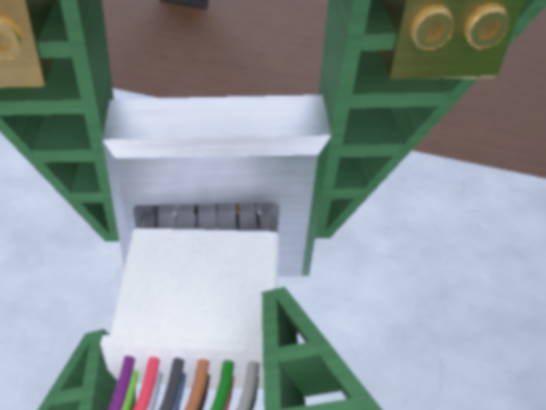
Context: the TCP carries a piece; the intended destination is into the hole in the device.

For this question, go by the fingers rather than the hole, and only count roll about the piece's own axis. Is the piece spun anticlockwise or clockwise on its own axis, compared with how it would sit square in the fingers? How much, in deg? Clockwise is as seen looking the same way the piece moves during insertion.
clockwise, 20°

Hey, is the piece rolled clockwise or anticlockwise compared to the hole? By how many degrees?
anticlockwise, 1°

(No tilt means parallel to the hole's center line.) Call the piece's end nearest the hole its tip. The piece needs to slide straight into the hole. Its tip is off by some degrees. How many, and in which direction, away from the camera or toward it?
3 degrees, toward the camera.

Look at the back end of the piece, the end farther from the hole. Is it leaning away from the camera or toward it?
Away

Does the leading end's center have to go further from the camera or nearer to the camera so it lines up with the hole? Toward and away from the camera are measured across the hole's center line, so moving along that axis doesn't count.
nearer

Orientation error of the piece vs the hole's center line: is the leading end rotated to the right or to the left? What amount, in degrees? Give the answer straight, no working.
right, 5°

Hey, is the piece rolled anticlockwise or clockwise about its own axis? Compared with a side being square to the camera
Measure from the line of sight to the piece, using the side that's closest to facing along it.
anticlockwise
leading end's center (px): [206, 249]
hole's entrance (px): [206, 226]
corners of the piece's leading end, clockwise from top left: [132, 227], [279, 230], [276, 270], [139, 266]
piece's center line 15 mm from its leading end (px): [199, 307]
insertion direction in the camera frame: [0.01, -0.77, 0.63]
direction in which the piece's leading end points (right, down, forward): [0.09, -0.80, 0.59]
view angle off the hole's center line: 40°
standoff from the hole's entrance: 4.2 mm
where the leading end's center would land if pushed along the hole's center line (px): [206, 235]
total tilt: 5°
